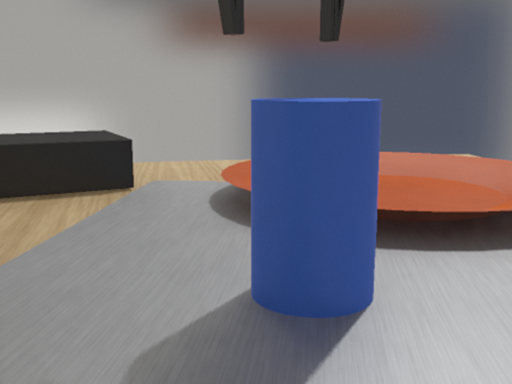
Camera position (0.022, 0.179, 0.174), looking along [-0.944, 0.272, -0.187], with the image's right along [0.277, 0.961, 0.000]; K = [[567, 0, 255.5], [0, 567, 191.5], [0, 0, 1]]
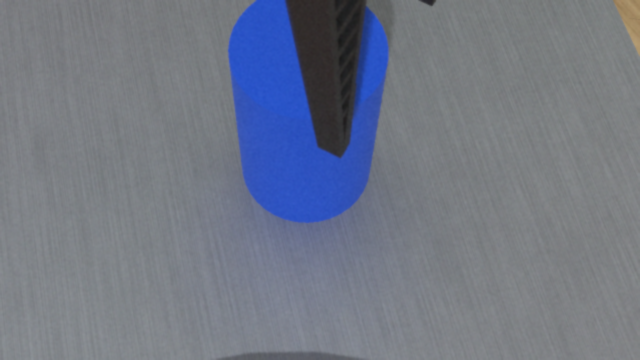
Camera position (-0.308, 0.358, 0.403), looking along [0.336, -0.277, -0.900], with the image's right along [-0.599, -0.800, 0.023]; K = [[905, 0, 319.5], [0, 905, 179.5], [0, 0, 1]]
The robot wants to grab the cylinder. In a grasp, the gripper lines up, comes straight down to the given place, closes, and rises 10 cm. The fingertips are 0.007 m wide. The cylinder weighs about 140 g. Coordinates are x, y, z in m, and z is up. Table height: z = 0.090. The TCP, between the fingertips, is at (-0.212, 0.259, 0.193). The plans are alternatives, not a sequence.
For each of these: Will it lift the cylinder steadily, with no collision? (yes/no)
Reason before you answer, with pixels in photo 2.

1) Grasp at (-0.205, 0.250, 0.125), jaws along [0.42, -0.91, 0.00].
Open fingertips: (336, 203) and (402, 92)
Their height above the table: 0.035 m
Way in: clear.
The fingers overlap it by 0.043 m from their tips.
They meet a corner or a slope.
That's too steep for friction to hold.
Answer: no

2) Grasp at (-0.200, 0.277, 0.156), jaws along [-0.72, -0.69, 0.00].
Open fingertips: (220, 121) and (379, 145)
Their height above the table: 0.066 m
Way in: clear.
The fingers overlap it by 0.012 m from their tips.
They meet a corner or a slope.
That's too steep for friction to hold.
Answer: no
